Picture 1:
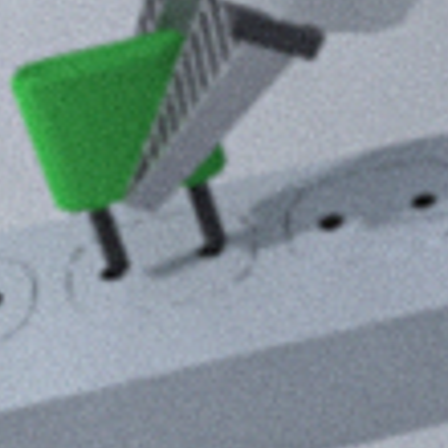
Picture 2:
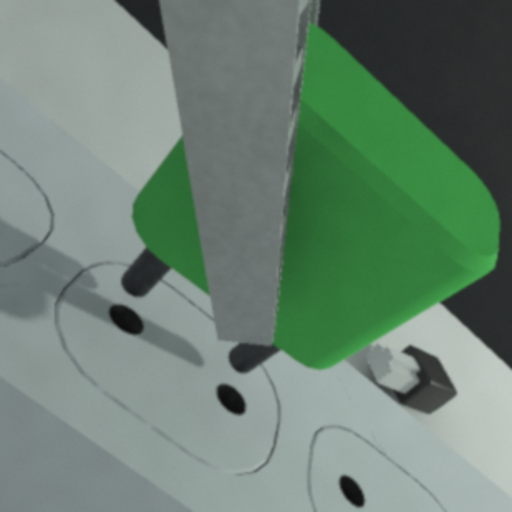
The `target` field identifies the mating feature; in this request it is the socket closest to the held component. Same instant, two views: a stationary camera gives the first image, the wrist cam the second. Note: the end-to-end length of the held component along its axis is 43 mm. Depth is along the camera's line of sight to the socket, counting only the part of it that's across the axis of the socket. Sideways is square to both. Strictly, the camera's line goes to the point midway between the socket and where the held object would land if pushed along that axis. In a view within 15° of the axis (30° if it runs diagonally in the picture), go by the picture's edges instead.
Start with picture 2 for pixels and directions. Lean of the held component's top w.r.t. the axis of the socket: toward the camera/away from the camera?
Toward

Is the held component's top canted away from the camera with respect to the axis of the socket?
No

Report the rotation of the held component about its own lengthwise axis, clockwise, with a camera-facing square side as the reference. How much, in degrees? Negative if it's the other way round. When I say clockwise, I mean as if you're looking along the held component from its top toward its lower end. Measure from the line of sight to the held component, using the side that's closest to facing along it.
-15

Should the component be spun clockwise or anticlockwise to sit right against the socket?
clockwise

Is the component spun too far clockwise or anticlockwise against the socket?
anticlockwise

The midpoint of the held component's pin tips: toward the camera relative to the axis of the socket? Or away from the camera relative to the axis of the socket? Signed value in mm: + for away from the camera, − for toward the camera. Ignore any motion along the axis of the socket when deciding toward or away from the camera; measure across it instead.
3

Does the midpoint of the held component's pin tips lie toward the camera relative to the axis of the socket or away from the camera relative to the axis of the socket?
Away
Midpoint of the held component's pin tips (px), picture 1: [169, 257]
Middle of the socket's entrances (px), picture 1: [162, 261]
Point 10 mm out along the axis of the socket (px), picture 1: [146, 223]
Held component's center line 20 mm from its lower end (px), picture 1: [136, 165]
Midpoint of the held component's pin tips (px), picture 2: [187, 324]
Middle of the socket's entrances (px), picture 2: [180, 360]
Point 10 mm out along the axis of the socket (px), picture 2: [222, 316]
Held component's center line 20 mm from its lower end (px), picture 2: [265, 255]
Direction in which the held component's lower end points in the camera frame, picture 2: [-0.59, 0.46, 0.67]
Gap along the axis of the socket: 3 mm
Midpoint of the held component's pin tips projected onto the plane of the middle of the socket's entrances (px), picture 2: [175, 338]
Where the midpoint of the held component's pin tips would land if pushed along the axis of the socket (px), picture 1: [174, 269]
